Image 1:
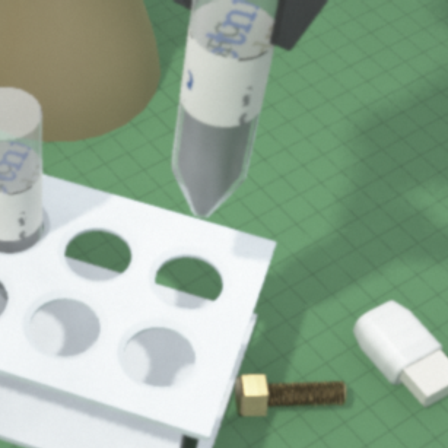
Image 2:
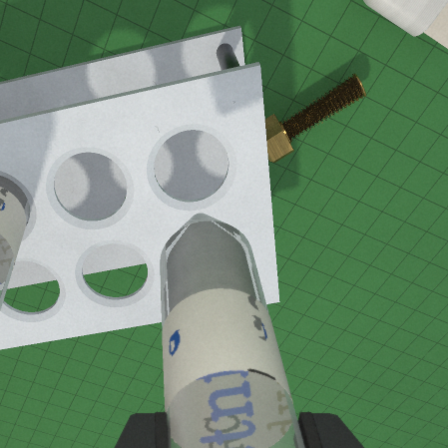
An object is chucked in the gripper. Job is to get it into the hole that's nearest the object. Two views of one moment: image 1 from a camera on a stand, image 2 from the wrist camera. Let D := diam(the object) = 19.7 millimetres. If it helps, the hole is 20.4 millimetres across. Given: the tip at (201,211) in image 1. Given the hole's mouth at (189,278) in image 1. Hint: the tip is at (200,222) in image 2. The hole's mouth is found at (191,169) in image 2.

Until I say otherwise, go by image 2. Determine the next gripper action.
It's lined up and straight, so slide it straight in.
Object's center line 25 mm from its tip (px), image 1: (212,146)
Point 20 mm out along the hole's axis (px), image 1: (197,234)
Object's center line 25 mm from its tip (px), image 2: (209,282)
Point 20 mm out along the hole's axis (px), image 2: (196,203)
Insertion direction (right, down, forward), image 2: [0.00, -0.66, 0.76]
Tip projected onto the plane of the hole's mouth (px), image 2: (192,169)
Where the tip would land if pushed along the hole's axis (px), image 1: (190,278)
